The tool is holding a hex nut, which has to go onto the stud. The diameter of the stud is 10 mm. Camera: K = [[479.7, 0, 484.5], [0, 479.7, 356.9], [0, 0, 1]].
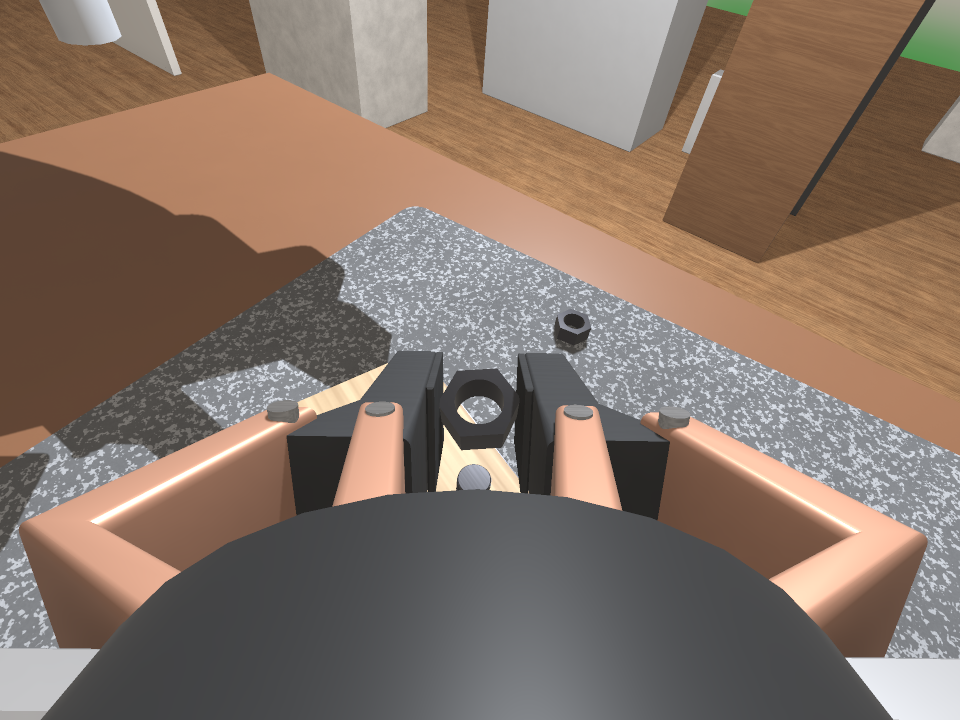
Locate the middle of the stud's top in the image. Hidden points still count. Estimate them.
(474, 478)

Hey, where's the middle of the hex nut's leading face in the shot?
(479, 417)

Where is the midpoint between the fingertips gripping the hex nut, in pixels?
(479, 398)

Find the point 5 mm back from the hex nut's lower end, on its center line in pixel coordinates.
(479, 407)

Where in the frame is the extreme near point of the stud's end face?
(472, 494)

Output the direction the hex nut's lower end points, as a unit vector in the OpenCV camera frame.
[-0.02, 0.52, 0.86]

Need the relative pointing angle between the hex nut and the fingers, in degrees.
50°

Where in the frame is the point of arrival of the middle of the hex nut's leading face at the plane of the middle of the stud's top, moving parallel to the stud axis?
(471, 478)

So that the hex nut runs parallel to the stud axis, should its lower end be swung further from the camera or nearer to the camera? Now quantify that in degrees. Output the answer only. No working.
Nearer, 10°

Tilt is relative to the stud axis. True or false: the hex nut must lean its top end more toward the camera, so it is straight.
False

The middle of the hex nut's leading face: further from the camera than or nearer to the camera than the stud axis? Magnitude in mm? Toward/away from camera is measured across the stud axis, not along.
0 mm

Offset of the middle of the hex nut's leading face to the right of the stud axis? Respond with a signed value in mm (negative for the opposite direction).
-1
